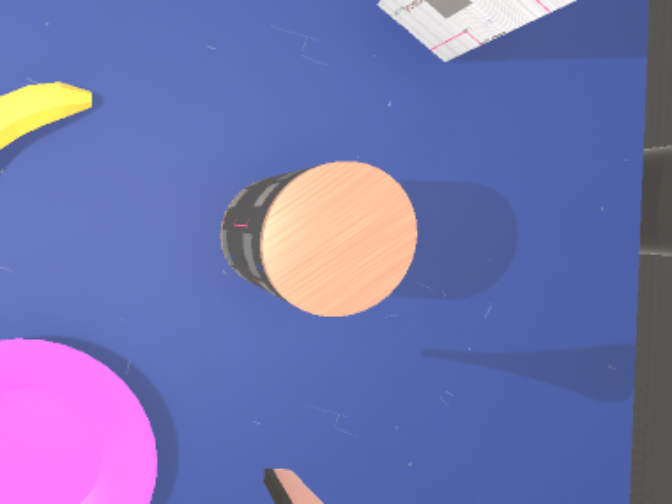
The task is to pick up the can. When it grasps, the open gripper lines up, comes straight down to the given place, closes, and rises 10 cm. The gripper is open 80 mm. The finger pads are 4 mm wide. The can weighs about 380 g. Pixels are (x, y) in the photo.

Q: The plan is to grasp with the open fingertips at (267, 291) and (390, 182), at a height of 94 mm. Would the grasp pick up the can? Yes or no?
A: Yes
